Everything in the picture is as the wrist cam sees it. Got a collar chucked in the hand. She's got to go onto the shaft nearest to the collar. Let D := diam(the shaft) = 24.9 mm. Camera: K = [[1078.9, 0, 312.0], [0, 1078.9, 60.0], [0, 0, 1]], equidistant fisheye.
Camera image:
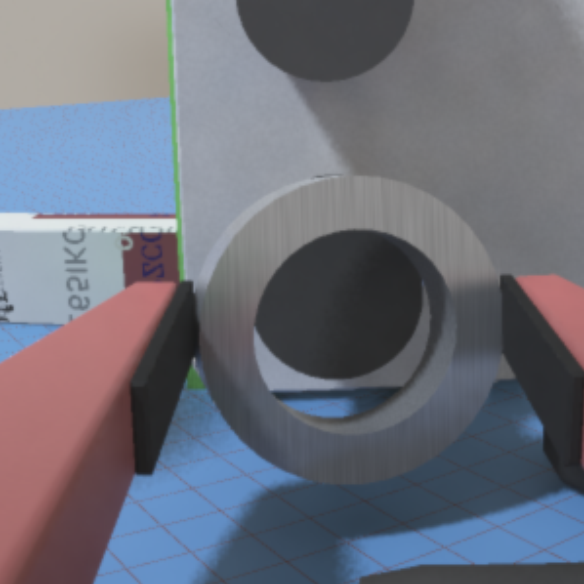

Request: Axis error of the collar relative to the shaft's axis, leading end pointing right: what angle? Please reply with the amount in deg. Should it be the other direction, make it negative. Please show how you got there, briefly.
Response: Leading end at (337, 322)
10 mm back along its center line: (355, 332)
If it were straight, that would be at (339, 344)
The difference has a component of 17.6 px right
At about 7.84 px/mm, that's 17.6 / 7.84 = 2.2 mm
Its back end leans asin(2.2 / 10) = 13° that way, so its leading end points left
Answer: -13
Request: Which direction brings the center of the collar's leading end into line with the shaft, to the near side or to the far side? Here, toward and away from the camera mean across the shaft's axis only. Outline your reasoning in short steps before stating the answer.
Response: Leading end at (337, 322), shaft at (336, 298)
Gap along the axis ≈ 6.6 mm
Pushed straight on, it lands at (336, 309)
Its miss has a component of 11.4 px to the far side
Scale that way ≈ 6.72 px/mm
Offset = 11.4 / 6.72 = 1.7 mm
Answer: near side
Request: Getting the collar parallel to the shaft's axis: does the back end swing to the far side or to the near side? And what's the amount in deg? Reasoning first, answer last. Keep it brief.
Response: Leading end at (337, 322)
10 mm back along its center line: (355, 332)
If it were straight, that would be at (339, 344)
The difference has a component of 9.9 px to the near side
At about 7.41 px/mm, that's 9.9 / 7.41 = 1.3 mm
Its back end leans asin(1.3 / 10) = 7° that way, so its leading end points to the far side
Answer: 7 degrees to the far side
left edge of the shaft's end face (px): (249, 304)
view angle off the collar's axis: 15 degrees
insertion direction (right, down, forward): [0.00, -0.04, 1.00]
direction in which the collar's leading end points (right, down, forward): [-0.21, 0.11, 0.97]
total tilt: 15 degrees
